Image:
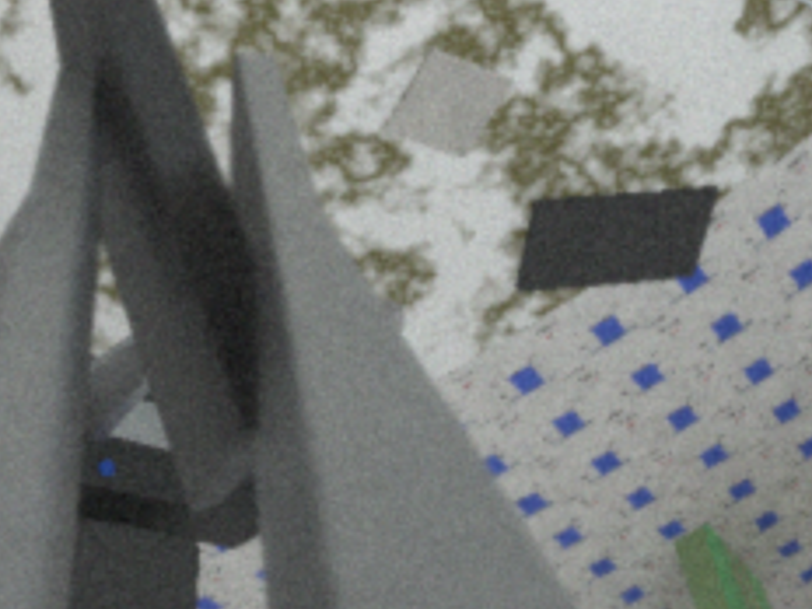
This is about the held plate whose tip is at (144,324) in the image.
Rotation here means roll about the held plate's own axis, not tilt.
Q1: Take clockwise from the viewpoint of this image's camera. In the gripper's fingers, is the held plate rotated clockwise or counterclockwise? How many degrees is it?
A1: counterclockwise, 18 degrees
